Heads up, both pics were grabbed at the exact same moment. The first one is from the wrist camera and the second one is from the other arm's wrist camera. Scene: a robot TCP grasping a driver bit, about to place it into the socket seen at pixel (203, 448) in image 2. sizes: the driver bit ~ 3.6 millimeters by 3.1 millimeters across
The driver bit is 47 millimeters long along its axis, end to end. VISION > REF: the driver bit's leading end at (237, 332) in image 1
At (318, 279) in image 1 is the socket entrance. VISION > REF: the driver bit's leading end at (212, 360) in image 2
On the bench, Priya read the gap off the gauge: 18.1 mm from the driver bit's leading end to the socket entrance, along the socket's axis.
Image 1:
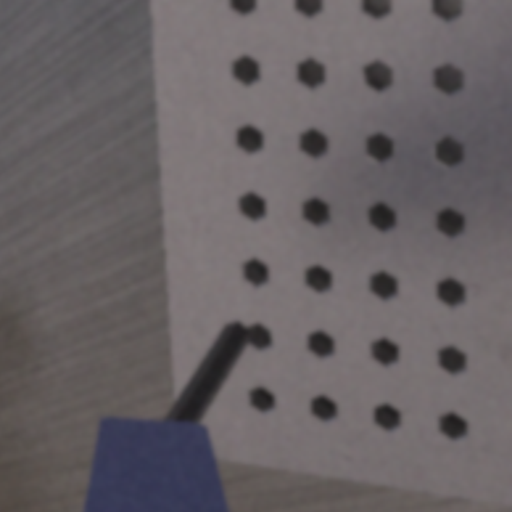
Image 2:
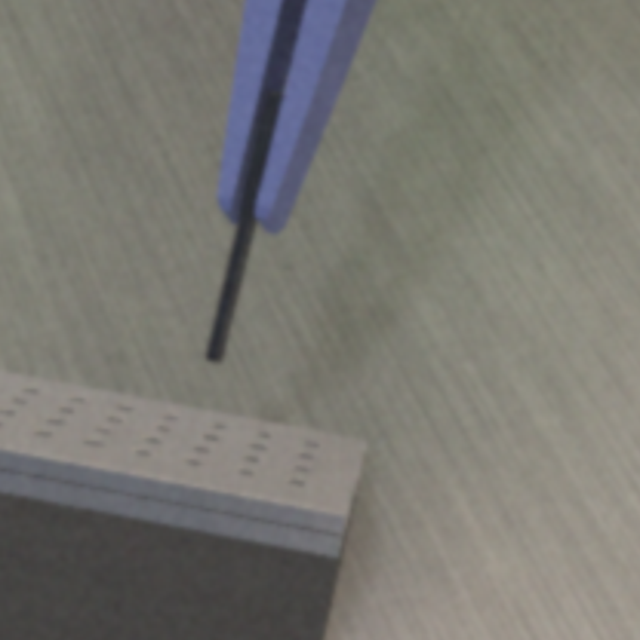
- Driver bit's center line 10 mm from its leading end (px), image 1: (211, 375)
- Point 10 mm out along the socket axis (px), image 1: (296, 309)
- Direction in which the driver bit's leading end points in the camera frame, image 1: [0.38, -0.33, 0.87]
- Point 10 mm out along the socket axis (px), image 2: (210, 397)
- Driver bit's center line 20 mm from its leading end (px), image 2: (239, 251)
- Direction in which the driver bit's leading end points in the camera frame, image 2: [-0.25, 0.86, 0.44]
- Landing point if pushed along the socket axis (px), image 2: (198, 456)
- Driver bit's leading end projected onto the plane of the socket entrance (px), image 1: (281, 276)
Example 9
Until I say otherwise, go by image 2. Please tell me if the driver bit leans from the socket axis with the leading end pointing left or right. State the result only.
Left
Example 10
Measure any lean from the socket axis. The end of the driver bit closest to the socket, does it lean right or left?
It leans left.
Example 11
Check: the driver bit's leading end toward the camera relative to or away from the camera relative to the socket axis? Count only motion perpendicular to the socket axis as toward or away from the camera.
Toward
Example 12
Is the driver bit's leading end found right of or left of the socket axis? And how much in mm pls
0.6 mm left
